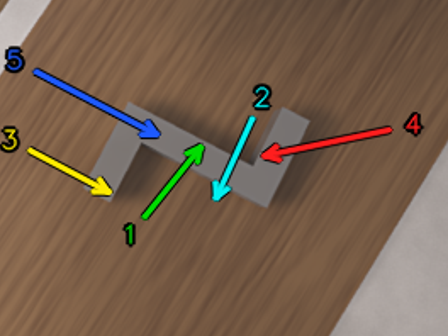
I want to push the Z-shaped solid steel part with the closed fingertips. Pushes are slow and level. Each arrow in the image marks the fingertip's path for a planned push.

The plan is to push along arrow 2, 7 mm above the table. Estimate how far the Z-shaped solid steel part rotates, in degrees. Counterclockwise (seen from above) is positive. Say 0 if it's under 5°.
-28

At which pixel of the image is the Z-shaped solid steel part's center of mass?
(194, 155)

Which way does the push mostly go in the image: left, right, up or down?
down

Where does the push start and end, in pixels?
From (252, 118) to (216, 197)
